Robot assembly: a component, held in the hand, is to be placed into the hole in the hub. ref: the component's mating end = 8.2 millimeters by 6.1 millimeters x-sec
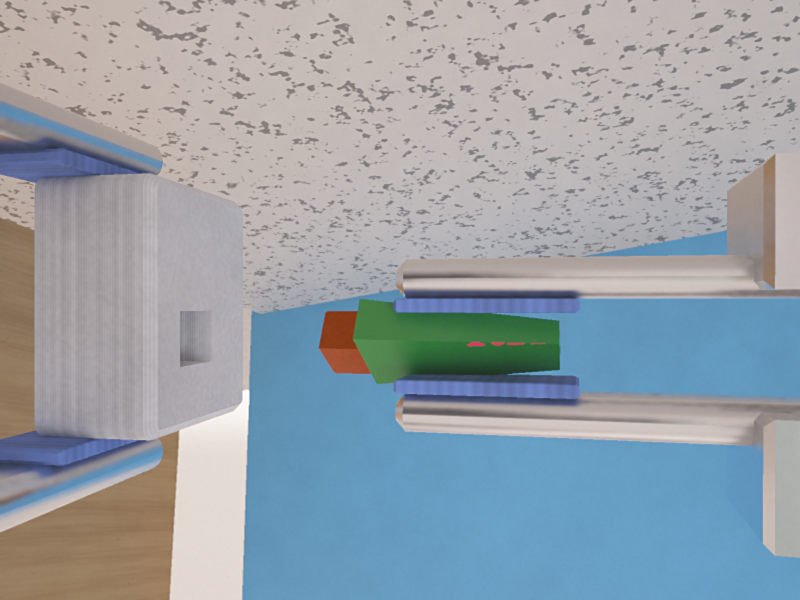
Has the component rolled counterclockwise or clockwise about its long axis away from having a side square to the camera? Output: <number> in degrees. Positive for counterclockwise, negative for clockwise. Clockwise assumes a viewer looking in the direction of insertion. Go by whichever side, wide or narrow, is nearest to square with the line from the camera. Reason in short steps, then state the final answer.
Across its tip, its midline runs from (326, 360) to (332, 325)
Square to the camera, that would run from (329, 362) to (329, 323)
So it's rolled about 27° clockwise
So: -27
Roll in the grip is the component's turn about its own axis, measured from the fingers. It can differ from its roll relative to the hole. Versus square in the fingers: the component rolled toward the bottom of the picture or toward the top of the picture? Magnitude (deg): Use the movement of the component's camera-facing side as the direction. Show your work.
Across its tip, its midline runs from (326, 360) to (332, 325)
Square in the fingers, that would run from (329, 362) to (329, 323)
So it's rolled about 30° toward the top of the picture
So: 30° up
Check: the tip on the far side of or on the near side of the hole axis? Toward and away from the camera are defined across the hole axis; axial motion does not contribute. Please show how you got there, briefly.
Tip at (329, 342), hole at (196, 337)
Gap along the axis ≈ 15.3 mm
Pushed straight in, it lands at (232, 341)
Its miss has a component of 35.8 px to the far side
Scale that way ≈ 2.98 px/mm
Offset = 35.8 / 2.98 = 12.0 mm
So: Far side
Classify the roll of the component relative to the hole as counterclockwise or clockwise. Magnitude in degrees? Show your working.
Across its tip, its midline runs from (326, 360) to (332, 325)
Matched to the hole, that would run from (329, 362) to (329, 323)
So it's rolled about 30° clockwise
So: 30° clockwise
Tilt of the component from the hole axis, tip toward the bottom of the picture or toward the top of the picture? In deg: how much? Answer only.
0°
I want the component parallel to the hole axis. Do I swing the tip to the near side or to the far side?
Near side
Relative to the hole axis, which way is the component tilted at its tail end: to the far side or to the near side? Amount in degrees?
2° to the near side
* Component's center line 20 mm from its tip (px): (464, 344)
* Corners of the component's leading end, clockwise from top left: (325, 312), (339, 337), (333, 371), (318, 348)
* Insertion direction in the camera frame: [-0.98, 0.00, 0.19]
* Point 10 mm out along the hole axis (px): (266, 338)
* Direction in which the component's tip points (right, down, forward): [-0.97, 0.00, 0.23]
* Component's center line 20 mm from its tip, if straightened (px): (464, 344)
